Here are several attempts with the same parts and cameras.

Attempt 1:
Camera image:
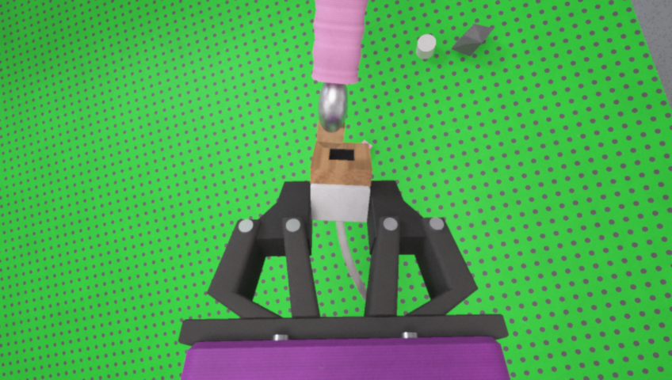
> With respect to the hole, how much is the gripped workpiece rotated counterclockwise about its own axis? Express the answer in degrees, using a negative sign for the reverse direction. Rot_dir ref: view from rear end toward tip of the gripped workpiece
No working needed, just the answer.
+1

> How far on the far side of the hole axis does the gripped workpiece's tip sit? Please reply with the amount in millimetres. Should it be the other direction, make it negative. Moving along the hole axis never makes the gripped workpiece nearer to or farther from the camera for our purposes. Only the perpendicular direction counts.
-8.9
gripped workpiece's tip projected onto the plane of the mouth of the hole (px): (329, 165)

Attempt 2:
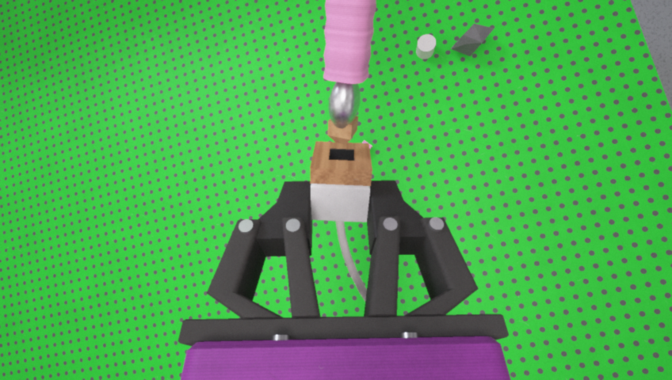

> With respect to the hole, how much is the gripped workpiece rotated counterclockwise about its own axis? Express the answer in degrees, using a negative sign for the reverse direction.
-16

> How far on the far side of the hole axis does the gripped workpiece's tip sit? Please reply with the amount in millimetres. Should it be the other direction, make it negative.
+0.2
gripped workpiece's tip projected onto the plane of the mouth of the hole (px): (341, 154)

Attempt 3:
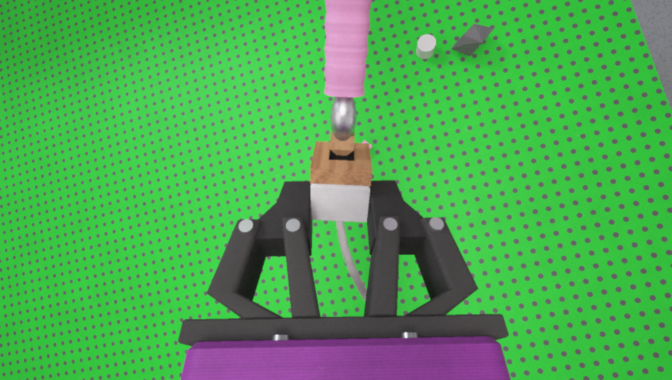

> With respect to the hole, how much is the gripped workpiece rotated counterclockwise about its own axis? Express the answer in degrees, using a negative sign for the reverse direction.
0

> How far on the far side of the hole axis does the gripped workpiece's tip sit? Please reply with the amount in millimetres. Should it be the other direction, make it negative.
0.0
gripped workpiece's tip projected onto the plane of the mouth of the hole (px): (341, 154)

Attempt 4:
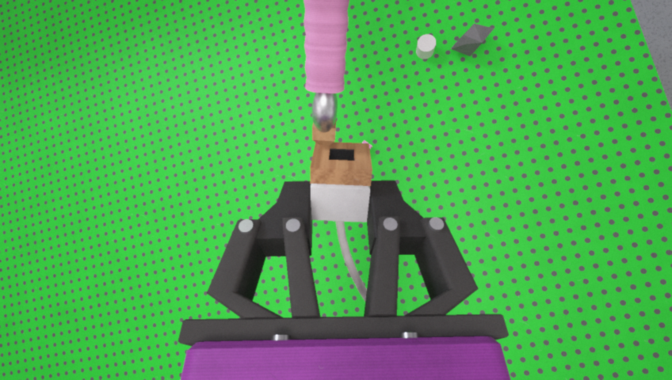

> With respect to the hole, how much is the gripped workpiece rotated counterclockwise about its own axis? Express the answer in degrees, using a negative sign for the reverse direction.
0

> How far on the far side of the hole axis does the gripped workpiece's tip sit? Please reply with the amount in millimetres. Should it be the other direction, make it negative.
+7.0
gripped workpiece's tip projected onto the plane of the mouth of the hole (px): (324, 145)

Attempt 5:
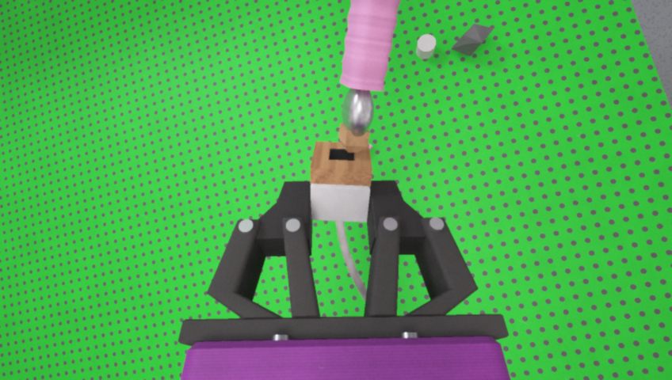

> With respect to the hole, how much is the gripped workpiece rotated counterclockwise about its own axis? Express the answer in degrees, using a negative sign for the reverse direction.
+18

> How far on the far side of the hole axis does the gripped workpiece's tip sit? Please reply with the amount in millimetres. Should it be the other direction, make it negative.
-0.6
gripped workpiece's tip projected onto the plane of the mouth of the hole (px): (350, 155)

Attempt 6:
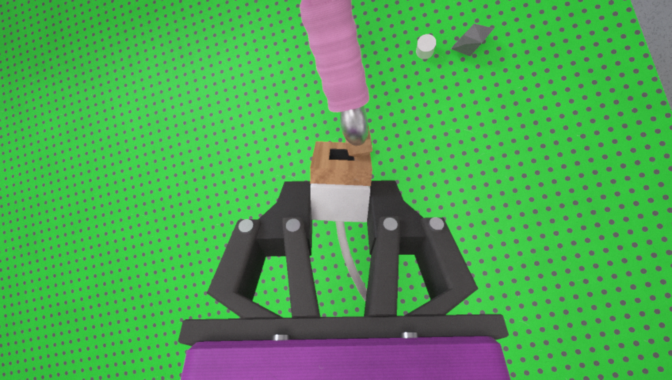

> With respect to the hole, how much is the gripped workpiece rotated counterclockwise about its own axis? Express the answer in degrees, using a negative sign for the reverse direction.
0

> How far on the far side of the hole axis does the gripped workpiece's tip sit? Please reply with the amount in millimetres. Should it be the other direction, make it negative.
0.0
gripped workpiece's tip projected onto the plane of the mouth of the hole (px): (361, 155)

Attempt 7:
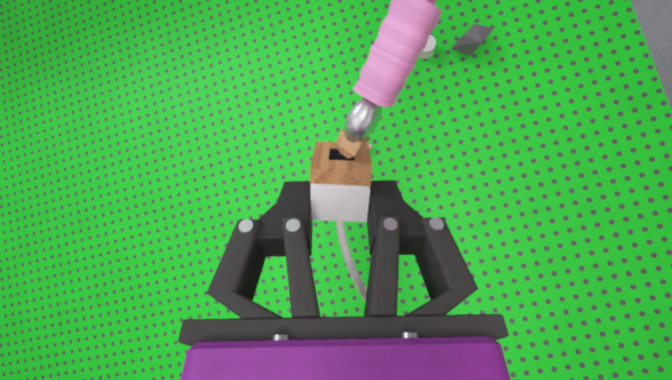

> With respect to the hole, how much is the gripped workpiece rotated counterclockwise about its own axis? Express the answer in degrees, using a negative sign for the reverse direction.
-27

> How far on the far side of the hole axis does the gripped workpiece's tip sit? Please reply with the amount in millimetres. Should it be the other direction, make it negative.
-2.0
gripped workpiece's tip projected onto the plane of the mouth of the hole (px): (346, 157)

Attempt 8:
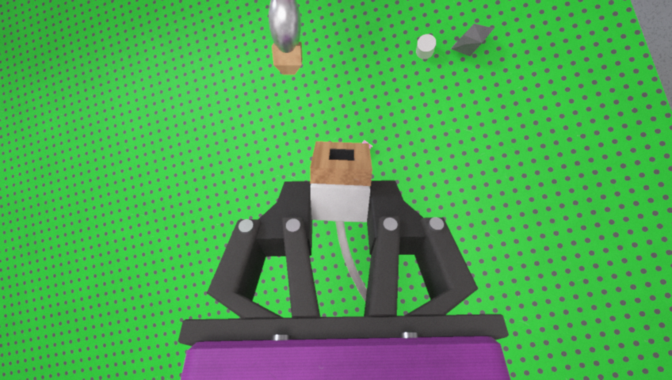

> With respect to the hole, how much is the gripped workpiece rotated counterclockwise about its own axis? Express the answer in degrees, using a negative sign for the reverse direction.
+5

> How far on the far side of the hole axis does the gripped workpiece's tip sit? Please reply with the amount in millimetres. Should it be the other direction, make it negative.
+1.8
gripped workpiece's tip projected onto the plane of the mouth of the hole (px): (293, 152)
